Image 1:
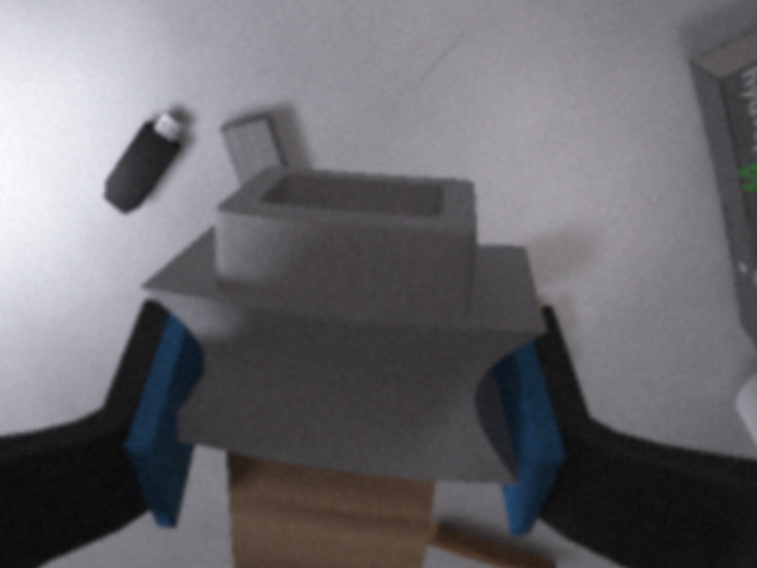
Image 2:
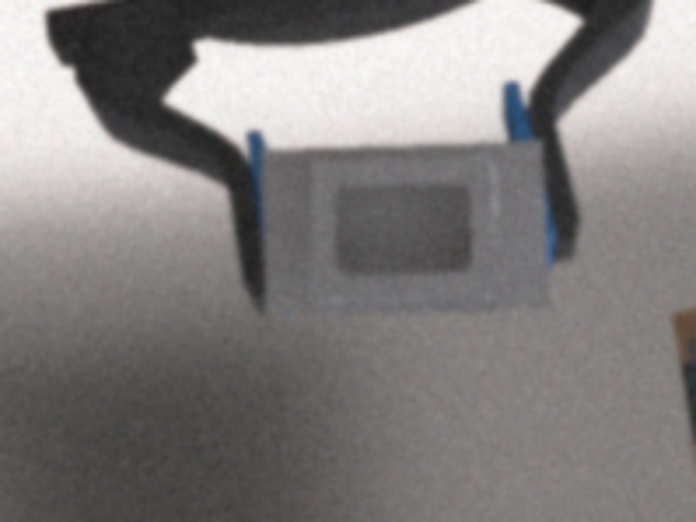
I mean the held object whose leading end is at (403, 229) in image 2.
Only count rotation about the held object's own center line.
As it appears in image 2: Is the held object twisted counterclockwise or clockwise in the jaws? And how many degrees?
Clockwise, 9.1°

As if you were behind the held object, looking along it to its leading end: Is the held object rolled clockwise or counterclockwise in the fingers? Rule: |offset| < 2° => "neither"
Counterclockwise
